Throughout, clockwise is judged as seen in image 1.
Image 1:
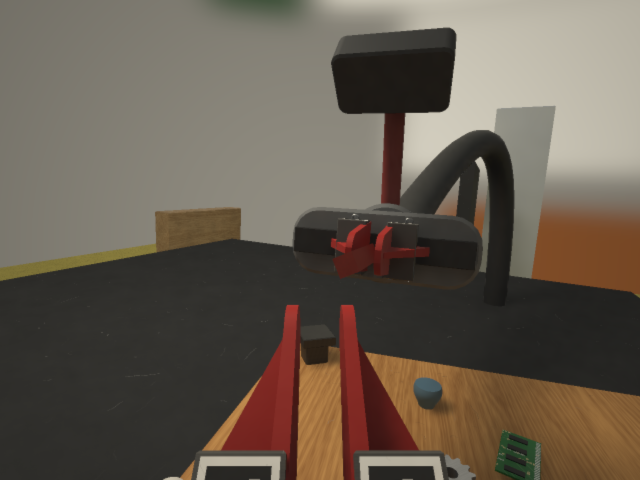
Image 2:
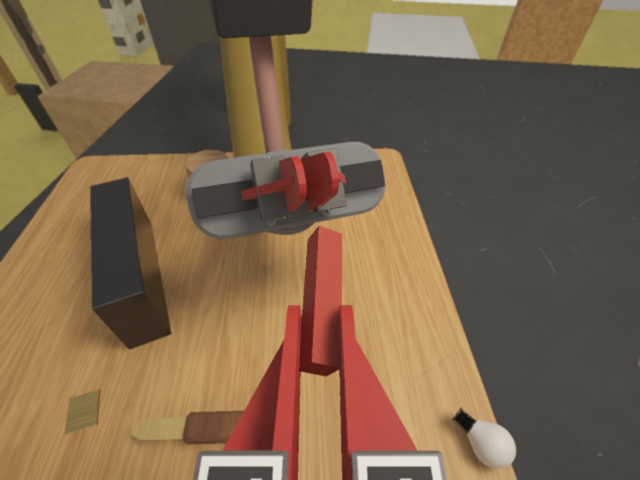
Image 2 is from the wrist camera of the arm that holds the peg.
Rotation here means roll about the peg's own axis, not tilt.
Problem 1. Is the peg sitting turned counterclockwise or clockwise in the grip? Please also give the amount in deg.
Counterclockwise, 27°

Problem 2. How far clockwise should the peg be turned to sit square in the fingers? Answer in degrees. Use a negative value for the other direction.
27
